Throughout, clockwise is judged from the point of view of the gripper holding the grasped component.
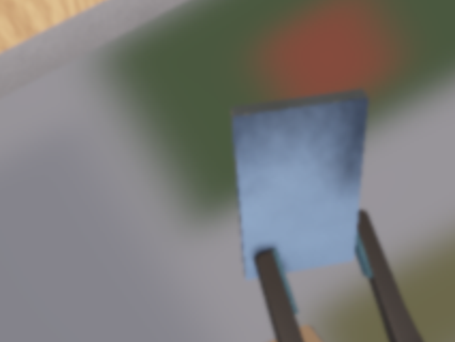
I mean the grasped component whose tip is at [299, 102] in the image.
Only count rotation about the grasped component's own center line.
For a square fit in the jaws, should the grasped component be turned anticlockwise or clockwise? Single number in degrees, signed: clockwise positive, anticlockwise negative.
17
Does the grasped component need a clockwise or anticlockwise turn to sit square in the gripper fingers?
Clockwise
